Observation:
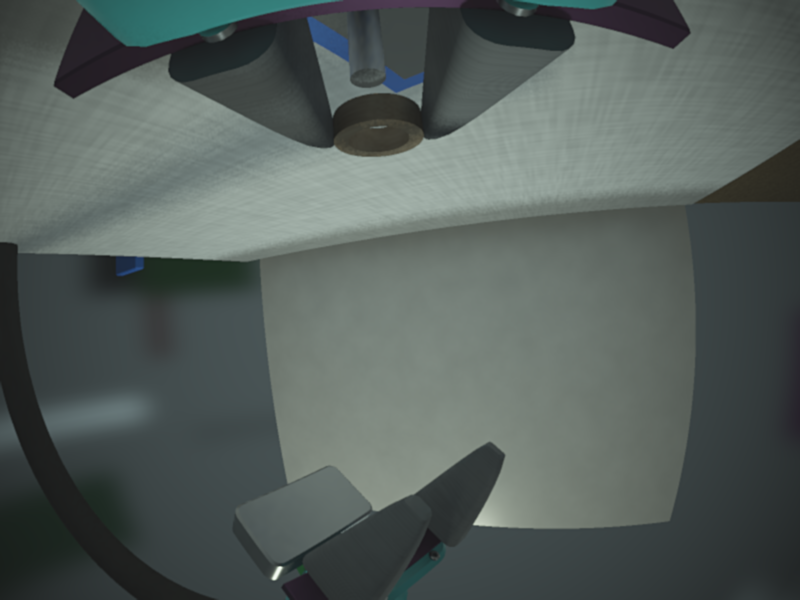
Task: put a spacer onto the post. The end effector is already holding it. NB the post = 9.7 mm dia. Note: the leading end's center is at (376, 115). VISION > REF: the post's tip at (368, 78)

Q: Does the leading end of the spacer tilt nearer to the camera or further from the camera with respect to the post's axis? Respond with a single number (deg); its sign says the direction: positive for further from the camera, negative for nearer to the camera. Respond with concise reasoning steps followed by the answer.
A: If it were straight, the spacer would be seen about 61° from end-on
It's seen about 61° from end-on
Its back end leans 61 - 61 = 0°
Answer: 0
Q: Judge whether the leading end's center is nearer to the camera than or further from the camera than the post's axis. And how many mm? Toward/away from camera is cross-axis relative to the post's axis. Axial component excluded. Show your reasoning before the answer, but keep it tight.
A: Leading end at (376, 115), post at (368, 78)
Gap along the axis ≈ 10.8 mm
Pushed straight on, it lands at (374, 82)
Its miss has a component of 4.7 px further from the camera
Scale that way ≈ 1.98 px/mm
Offset = 4.7 / 1.98 = 2.4 mm
Answer: 2.4 mm further
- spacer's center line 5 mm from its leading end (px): (378, 131)
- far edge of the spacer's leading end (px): (378, 133)
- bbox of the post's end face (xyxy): [350, 68, 386, 88]
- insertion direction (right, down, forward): [-0.08, -1.00, -0.01]
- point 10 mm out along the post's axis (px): (370, 108)
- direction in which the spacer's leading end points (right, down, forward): [-0.08, -1.00, -0.01]
